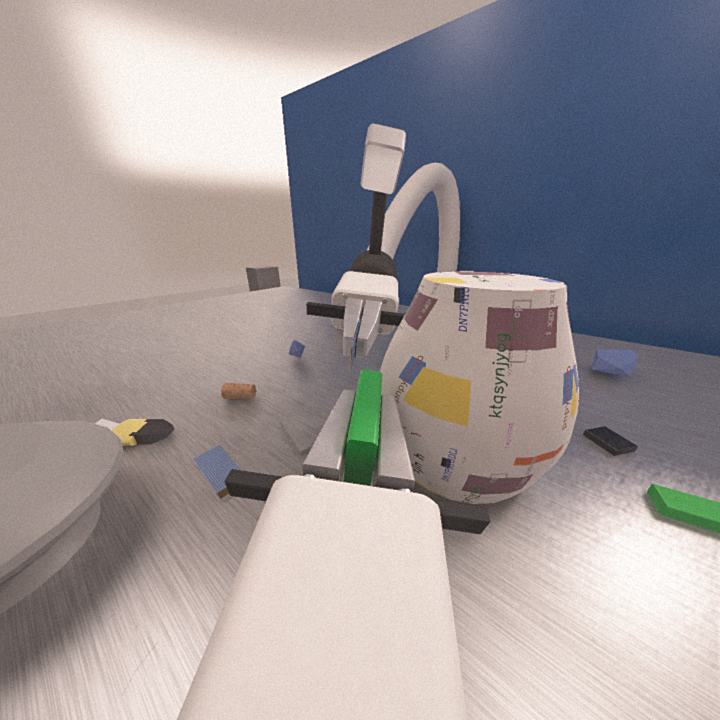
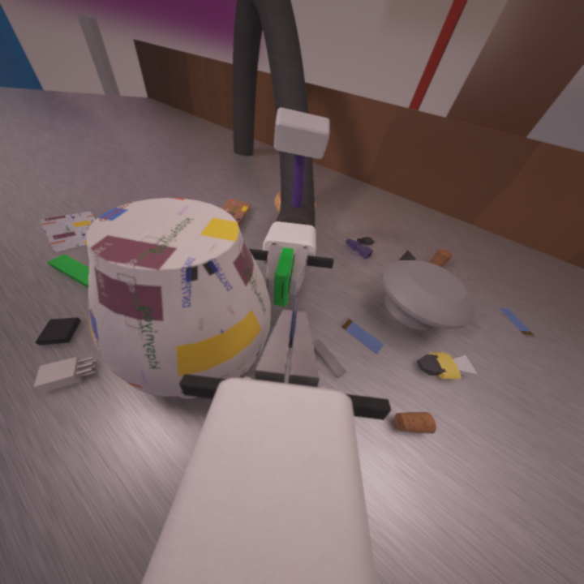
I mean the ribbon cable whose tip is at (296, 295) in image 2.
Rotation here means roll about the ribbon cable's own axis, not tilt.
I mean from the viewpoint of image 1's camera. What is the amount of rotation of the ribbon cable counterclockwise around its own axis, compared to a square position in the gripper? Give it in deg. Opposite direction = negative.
1
